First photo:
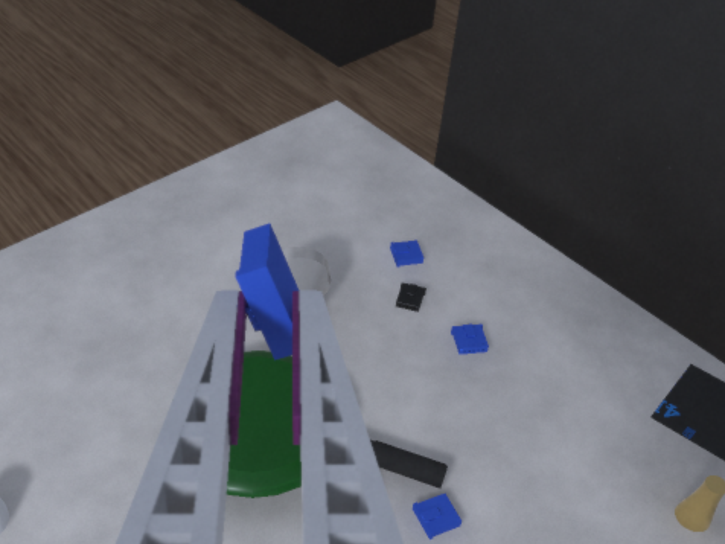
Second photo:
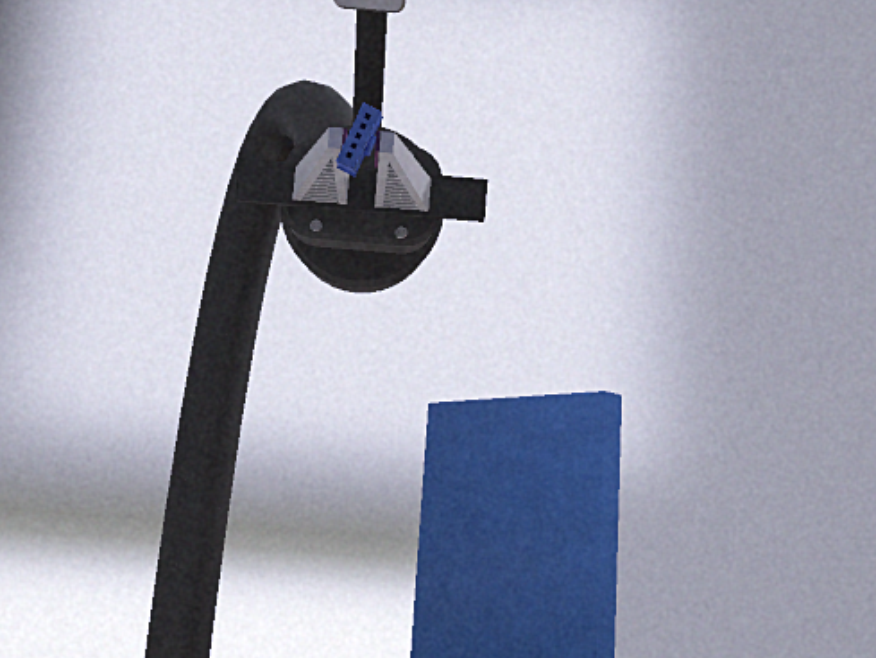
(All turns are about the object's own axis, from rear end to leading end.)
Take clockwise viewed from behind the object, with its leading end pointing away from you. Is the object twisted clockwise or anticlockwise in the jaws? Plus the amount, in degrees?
Anticlockwise, 21 degrees

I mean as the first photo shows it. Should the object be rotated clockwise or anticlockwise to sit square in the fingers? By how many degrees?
Clockwise, 21 degrees

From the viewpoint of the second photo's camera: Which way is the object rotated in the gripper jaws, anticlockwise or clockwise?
Clockwise
